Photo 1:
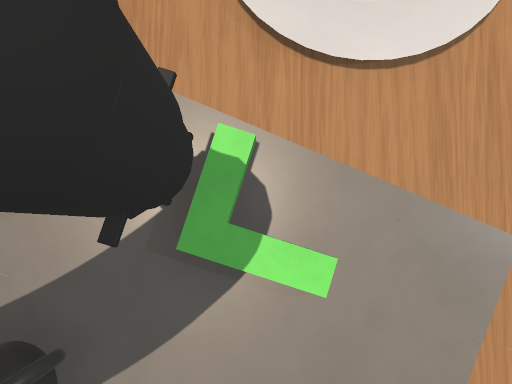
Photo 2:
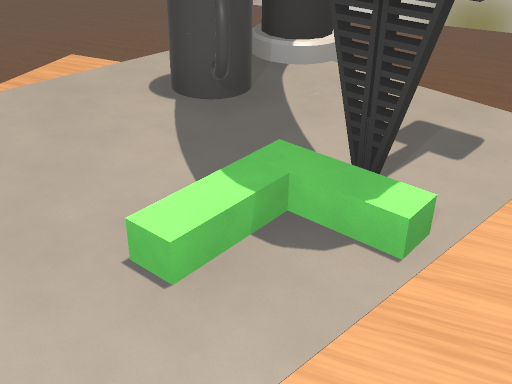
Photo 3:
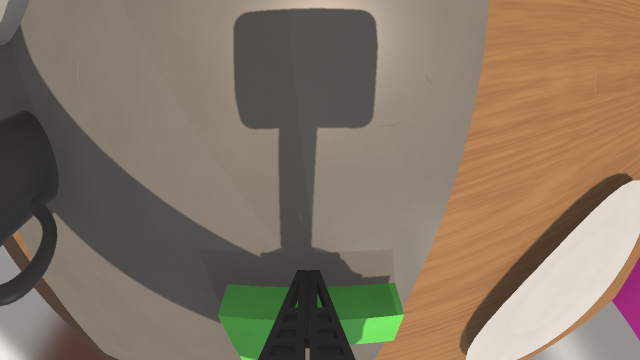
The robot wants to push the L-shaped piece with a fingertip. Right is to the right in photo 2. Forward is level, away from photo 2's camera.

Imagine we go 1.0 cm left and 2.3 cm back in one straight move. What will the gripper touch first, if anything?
The L-shaped piece
